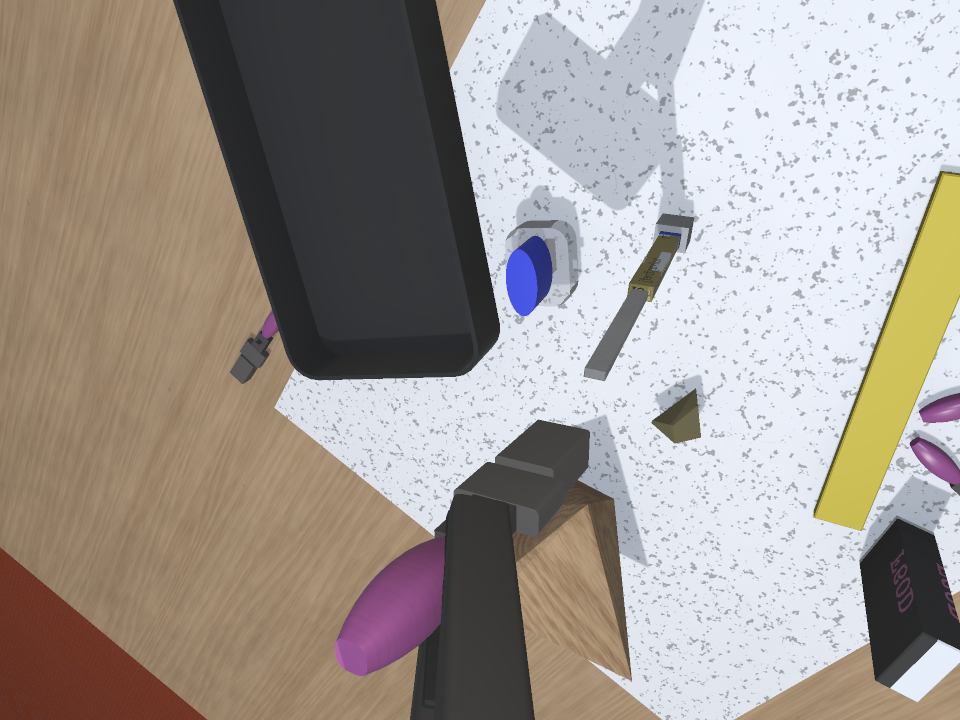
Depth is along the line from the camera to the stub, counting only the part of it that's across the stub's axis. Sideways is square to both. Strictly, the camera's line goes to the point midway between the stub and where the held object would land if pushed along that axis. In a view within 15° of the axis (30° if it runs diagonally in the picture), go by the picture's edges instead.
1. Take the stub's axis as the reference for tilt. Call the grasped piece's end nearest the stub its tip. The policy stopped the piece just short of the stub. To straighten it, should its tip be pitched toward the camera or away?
Its tip should be pitched toward the camera.

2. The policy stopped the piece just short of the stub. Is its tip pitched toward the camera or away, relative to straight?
Its tip is pitched away from the camera.

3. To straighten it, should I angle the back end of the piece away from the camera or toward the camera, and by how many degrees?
Away from the camera, 3 degrees

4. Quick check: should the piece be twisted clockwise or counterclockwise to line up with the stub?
clockwise

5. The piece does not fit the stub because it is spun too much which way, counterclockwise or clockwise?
counterclockwise

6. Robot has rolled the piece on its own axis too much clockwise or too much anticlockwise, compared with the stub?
anticlockwise

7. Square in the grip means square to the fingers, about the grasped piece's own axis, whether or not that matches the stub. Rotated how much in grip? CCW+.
+21°

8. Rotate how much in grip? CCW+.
-21°

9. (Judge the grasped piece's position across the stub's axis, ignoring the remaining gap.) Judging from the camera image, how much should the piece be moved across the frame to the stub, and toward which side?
1 mm toward the left

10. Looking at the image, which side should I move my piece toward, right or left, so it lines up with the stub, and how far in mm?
Left, 1 mm

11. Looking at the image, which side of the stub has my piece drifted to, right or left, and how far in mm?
Right, 1 mm

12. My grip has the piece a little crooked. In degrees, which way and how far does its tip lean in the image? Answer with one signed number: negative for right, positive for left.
-9°

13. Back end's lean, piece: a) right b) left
b

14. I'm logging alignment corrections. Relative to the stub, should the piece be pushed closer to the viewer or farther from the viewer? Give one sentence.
It should be pushed farther from the viewer.

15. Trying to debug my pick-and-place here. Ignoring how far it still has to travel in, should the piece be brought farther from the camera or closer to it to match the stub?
Farther
